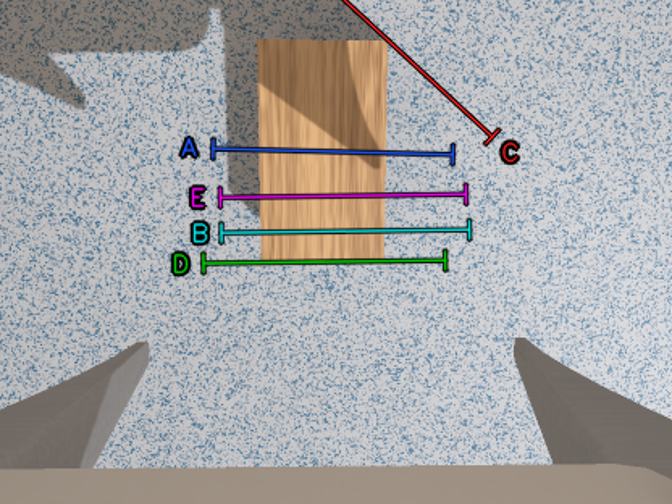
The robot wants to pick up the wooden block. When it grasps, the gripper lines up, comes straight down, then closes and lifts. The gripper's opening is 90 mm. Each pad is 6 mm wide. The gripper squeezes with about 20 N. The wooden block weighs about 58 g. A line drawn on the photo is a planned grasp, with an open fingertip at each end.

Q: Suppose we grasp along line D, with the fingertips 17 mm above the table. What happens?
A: It slips out as the fingers close.
